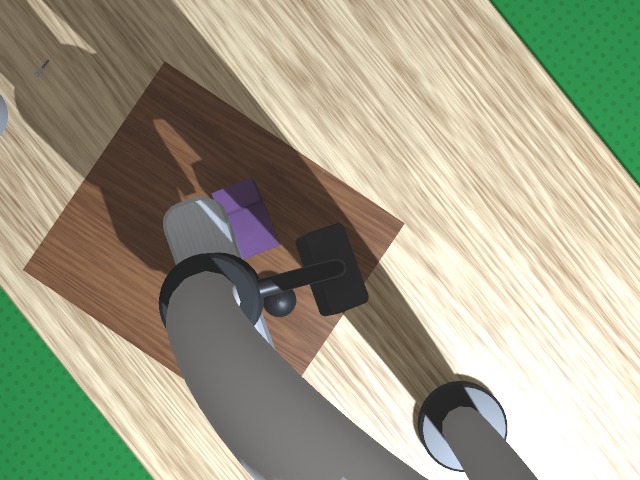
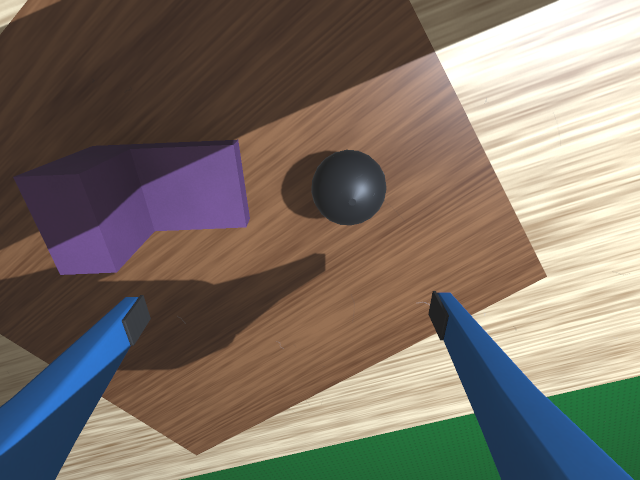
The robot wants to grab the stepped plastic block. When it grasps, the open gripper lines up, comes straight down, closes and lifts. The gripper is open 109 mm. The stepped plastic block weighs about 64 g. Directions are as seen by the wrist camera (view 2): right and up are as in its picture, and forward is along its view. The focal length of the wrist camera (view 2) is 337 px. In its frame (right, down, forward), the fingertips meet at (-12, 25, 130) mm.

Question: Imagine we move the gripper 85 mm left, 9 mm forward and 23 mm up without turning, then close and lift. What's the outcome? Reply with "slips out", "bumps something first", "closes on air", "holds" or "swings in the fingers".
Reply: holds

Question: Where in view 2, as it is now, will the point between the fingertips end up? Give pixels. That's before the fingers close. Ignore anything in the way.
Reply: (84, 245)

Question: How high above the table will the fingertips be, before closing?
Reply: 46 mm

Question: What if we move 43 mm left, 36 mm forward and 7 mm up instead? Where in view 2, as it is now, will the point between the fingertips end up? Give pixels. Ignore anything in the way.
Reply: (208, 276)

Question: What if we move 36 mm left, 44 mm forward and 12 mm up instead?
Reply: (228, 265)

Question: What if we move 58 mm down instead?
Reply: (289, 453)

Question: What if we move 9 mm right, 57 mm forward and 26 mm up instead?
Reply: (315, 237)
